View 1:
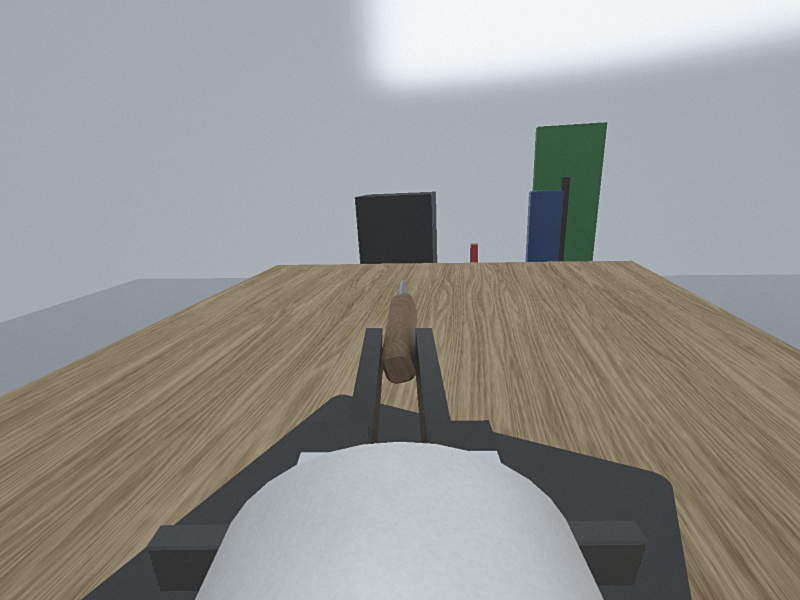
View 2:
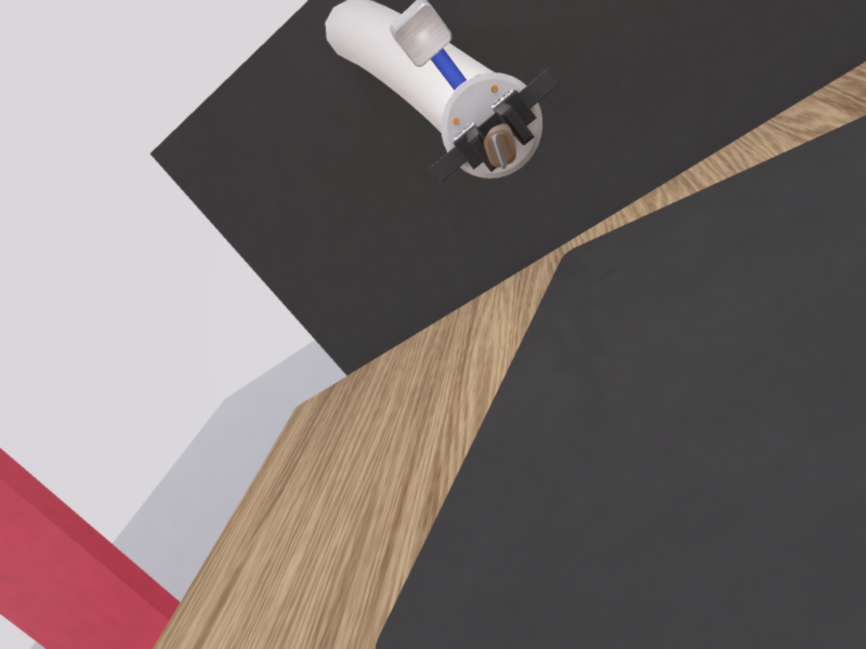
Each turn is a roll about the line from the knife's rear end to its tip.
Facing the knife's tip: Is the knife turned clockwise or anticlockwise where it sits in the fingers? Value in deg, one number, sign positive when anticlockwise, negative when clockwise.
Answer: -19
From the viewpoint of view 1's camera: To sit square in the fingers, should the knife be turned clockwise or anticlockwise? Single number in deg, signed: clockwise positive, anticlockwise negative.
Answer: 19
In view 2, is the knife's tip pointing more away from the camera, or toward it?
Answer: toward
